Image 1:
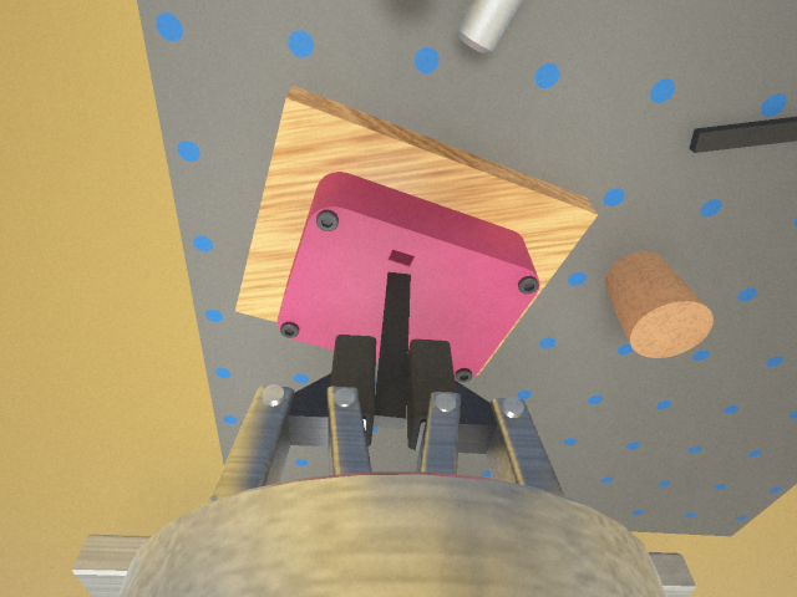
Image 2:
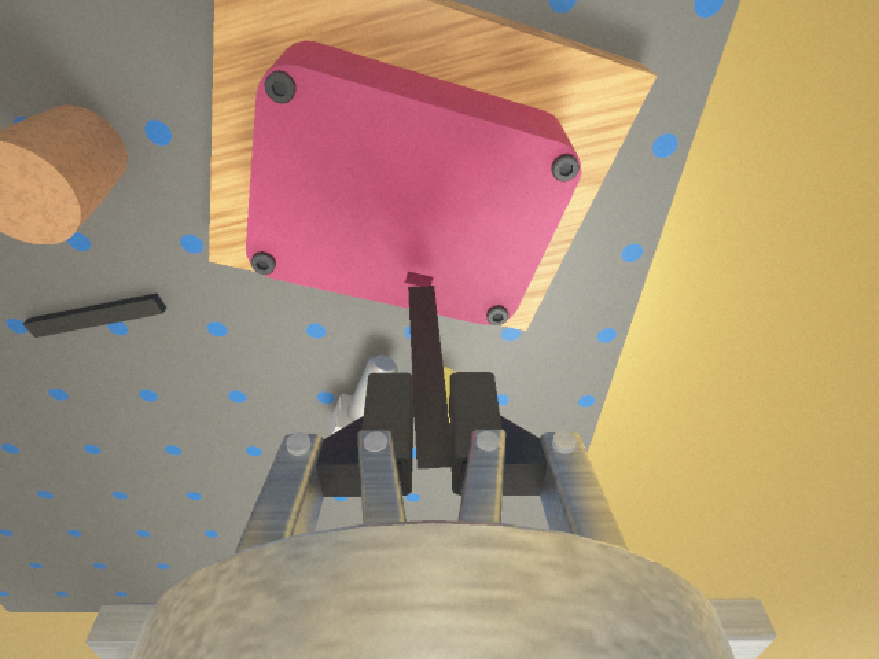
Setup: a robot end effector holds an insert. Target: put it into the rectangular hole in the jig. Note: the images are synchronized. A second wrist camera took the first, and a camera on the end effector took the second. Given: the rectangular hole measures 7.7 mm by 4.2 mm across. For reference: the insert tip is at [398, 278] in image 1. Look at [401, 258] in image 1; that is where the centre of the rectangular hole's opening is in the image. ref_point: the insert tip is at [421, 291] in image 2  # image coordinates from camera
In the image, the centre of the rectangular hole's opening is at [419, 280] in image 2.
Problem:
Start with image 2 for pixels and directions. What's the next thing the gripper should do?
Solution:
Swing the insert's tail end 3° to the left, pivoting on its tip. Roll it 16° clockwise, as seen from its tail end. Move the insert 0.8 mm to the left and 1.9 mm further from the camera. Then guide it straight in.
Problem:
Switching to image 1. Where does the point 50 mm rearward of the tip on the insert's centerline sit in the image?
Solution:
[390, 398]
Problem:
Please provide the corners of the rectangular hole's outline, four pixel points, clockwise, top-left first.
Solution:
[392, 250], [414, 256], [409, 266], [388, 259]
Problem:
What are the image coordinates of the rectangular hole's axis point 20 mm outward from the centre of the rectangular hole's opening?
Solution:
[402, 296]
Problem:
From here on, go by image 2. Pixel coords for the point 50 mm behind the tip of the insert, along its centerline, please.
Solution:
[432, 434]
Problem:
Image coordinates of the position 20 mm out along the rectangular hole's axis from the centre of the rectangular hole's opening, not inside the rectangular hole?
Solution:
[417, 322]
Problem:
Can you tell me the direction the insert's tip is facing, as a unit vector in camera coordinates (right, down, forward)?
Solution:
[-0.07, -0.66, 0.75]
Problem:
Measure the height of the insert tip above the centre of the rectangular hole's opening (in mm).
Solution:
8.4 mm
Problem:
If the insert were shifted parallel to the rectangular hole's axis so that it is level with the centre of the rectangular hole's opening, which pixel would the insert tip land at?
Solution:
[421, 275]
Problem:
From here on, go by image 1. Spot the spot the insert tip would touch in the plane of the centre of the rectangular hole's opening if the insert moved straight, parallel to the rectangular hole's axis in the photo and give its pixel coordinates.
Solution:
[398, 262]
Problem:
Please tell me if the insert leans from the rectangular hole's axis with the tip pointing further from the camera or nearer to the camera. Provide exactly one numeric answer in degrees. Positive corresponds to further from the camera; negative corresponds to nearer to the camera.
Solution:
2
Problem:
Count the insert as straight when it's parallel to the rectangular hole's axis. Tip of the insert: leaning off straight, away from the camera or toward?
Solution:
Away
